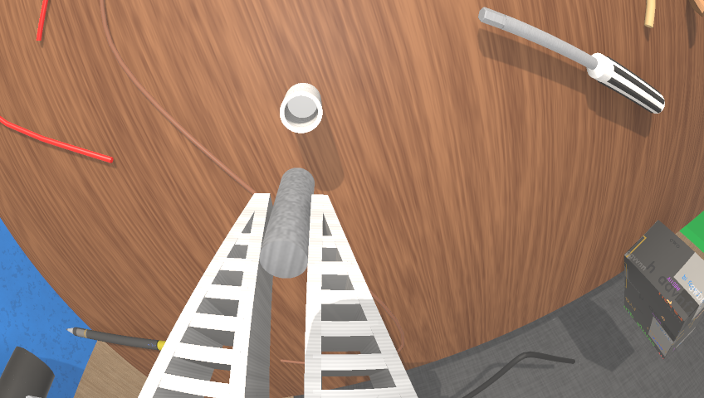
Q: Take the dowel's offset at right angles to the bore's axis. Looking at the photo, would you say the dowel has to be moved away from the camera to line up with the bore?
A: No

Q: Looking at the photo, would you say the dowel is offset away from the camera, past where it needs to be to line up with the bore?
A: Yes

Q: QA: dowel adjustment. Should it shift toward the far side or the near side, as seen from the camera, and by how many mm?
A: Near side, 12.5 mm

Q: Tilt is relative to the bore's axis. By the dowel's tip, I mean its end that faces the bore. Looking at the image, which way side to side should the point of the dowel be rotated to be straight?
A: Left

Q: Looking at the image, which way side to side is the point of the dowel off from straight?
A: Right
